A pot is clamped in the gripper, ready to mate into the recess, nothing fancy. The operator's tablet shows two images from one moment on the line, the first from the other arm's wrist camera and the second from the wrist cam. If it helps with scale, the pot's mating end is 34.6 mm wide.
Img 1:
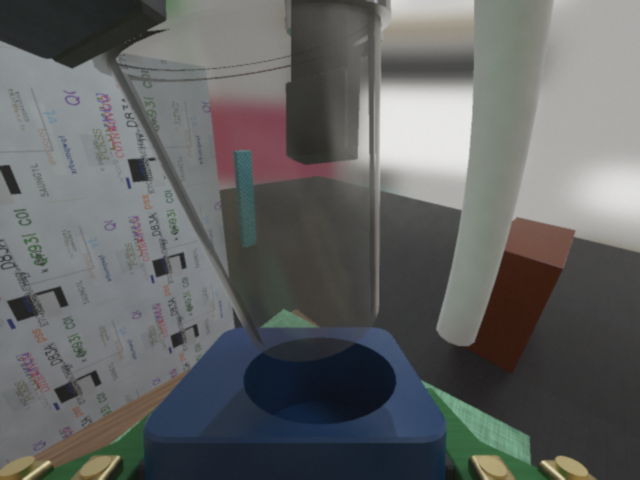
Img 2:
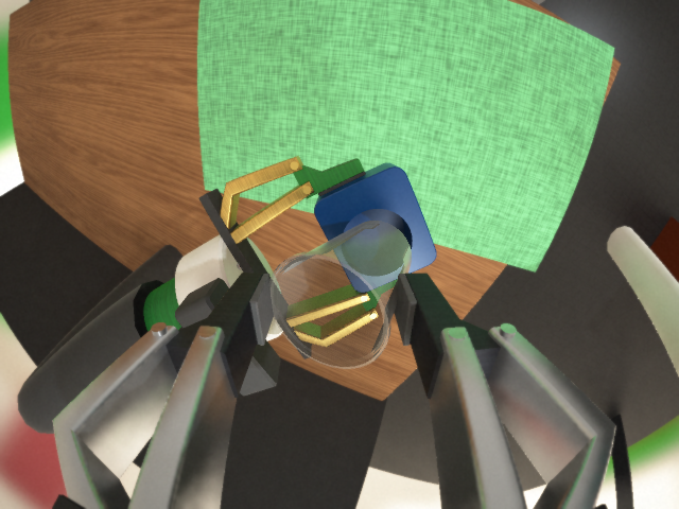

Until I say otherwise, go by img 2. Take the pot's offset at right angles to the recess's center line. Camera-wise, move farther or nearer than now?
Farther
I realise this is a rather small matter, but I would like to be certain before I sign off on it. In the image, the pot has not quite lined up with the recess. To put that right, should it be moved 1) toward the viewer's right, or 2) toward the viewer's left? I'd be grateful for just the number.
1
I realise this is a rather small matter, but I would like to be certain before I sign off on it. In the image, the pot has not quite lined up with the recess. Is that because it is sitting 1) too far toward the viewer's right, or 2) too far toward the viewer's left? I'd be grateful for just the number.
2
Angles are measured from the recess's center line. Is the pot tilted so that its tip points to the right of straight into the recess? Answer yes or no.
yes
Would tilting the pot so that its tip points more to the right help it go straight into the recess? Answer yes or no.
no
